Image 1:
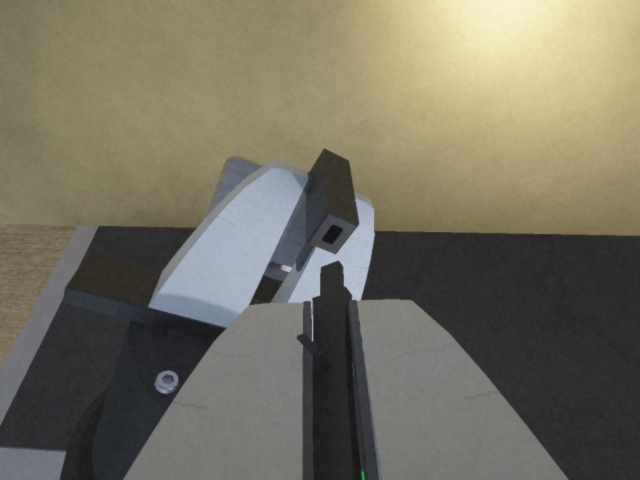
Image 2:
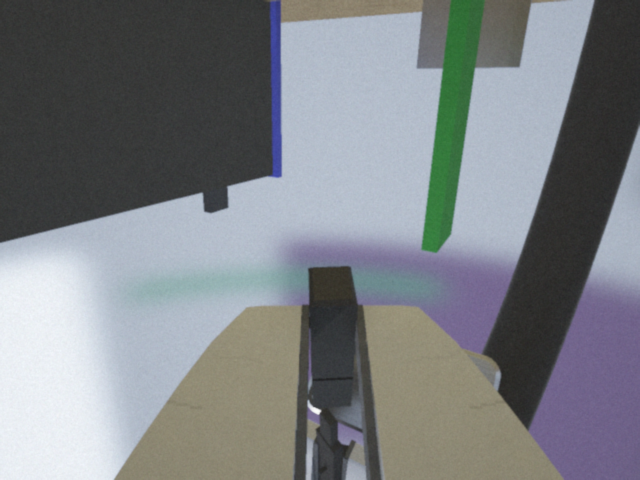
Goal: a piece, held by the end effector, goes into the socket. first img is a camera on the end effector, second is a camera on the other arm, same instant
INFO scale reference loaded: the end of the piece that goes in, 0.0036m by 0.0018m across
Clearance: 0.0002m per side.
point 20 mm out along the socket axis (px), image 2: (329,446)
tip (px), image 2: (328,416)
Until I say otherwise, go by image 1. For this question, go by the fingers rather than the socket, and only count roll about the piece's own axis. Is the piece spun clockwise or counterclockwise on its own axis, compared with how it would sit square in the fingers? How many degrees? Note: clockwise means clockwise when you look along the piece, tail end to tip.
counterclockwise, 28°
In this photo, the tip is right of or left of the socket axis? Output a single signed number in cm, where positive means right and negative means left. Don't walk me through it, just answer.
0.0
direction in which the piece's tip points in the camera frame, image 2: [-0.03, -0.84, -0.54]
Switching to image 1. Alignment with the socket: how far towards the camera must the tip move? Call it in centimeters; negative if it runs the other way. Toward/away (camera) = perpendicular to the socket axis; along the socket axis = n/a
0.1
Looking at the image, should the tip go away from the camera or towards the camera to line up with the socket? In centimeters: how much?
towards, 0.1 cm
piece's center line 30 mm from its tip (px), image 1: (333,457)
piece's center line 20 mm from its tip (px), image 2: (330,474)
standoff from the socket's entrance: 0.7 cm
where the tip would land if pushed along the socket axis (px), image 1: (330,241)
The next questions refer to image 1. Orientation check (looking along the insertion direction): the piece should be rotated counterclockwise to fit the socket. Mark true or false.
True
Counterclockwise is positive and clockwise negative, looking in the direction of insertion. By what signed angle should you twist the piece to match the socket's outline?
+32°
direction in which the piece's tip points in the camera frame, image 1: [0.02, -0.66, 0.75]
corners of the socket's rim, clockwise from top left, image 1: (332,224), (343,229), (331,244), (321,240)
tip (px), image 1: (331,266)
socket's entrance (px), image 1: (332,234)
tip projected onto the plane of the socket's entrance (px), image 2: (328,394)
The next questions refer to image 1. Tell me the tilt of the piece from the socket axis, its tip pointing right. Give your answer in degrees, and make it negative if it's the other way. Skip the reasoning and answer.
2
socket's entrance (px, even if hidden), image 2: (330,386)
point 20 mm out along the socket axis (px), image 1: (339,324)
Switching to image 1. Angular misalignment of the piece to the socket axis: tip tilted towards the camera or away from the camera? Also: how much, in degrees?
towards, 1°
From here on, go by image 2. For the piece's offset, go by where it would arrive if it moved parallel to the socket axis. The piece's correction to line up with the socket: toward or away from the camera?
Away
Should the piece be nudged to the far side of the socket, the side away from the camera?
Yes
